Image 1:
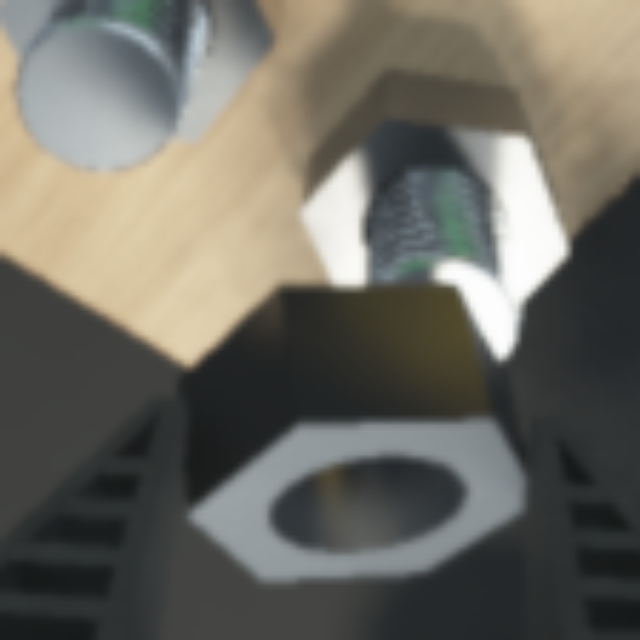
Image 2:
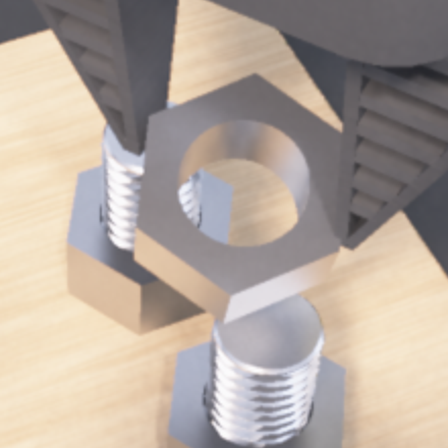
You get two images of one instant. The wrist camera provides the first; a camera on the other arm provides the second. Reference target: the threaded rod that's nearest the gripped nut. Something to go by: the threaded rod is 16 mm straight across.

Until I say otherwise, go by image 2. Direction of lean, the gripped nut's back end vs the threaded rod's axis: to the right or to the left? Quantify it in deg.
3° right
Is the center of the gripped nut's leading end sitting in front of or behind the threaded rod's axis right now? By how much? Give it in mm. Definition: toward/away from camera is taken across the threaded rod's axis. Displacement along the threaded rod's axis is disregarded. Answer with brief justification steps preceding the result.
Image 2: leading end at (235, 217), threaded rod at (269, 327)
Image 1: leading end at (345, 371), threaded rod at (438, 327)
Let g be the gap along the axis, d the offset away from image 2's camera, and s the offset to the right in image 2
s ≈ -6.5 mm
In image 2 it looks 13.8 mm out along the axis: 0.6 g + 0.8 d + 0.02 s = 13.8
In image 1 it looks 3.6 mm out along the axis: 0.57 g - 0.79 d - 0.23 s = 3.6
Solving: g = 13.6 mm, d = 7.2 mm
Answer: 7.2 mm behind
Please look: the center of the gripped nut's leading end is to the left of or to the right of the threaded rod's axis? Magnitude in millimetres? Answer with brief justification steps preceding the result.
Leading end at (235, 217), threaded rod at (269, 327)
Gap along the axis ≈ 13.7 mm
Pushed straight on, it lands at (228, 281)
Its miss has a component of 46.1 px to the left
Scale that way ≈ 7.14 px/mm
Offset = 46.1 / 7.14 = 6.5 mm
Answer: 6.5 mm left
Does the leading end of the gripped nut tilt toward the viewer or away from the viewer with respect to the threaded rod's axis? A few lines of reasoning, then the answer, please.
Leading end at (235, 217)
10 mm back along its center line: (241, 192)
If it were straight, that would be at (240, 167)
The difference has a component of 21.6 px toward the viewer
At about 5.9 px/mm, that's 21.6 / 5.9 = 3.7 mm
Its back end leans asin(3.7 / 10) = 22° that way, so its leading end points away from the viewer
Answer: away
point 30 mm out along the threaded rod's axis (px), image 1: (443, 542)
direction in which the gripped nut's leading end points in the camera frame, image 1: [-0.09, -0.88, 0.46]
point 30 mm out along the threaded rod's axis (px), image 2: (290, 181)
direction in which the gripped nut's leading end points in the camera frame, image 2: [0.00, 0.17, 0.99]
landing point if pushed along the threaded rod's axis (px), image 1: (351, 286)
